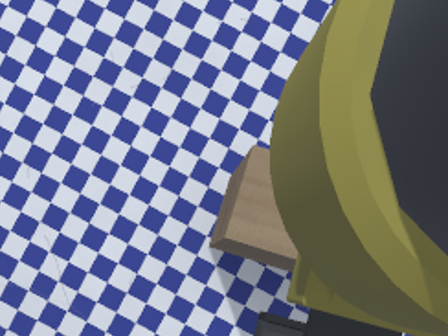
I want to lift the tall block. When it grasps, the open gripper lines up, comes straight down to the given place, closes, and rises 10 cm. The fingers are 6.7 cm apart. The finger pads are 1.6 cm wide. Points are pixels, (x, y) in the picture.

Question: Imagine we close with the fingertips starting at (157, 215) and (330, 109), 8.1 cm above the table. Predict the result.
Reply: It slips out as the fingers close.
